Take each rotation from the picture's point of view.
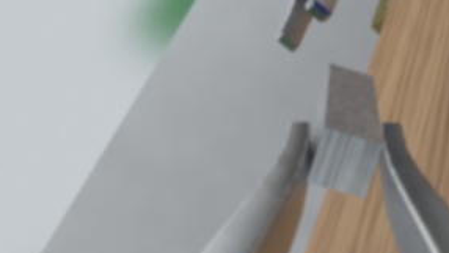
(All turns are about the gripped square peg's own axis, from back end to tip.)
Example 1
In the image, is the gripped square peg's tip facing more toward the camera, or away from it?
Away

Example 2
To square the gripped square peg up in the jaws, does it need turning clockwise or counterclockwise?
Counterclockwise

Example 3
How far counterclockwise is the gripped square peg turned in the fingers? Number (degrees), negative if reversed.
-17
